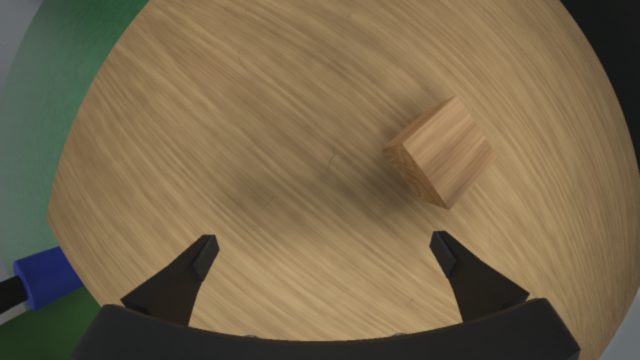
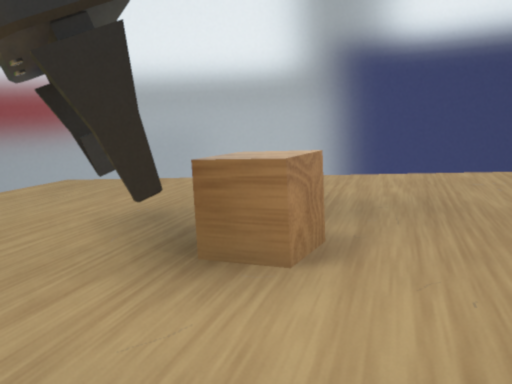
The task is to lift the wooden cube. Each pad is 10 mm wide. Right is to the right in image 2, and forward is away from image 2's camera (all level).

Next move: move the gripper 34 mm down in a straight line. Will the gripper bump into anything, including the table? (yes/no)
yes
